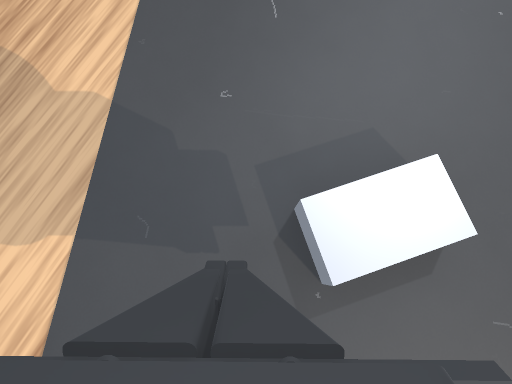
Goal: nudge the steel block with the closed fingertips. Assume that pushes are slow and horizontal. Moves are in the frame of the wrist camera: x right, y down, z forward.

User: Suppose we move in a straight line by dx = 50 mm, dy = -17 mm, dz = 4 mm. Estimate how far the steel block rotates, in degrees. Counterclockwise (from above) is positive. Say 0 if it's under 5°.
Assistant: 0
